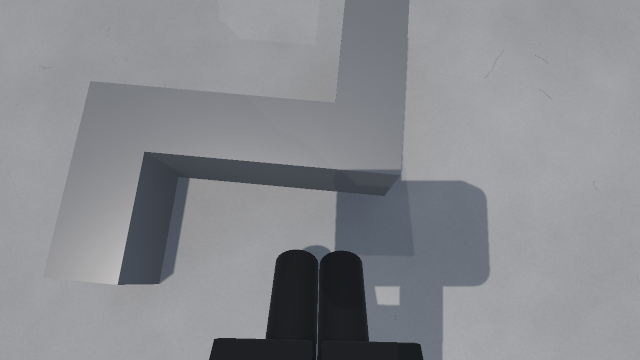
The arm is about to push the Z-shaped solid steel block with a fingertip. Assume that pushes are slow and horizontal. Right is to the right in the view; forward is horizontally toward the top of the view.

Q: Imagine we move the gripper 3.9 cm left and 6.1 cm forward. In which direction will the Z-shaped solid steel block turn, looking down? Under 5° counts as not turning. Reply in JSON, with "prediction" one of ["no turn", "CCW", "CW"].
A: {"prediction": "no turn"}

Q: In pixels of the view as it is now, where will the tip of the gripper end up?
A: (205, 82)
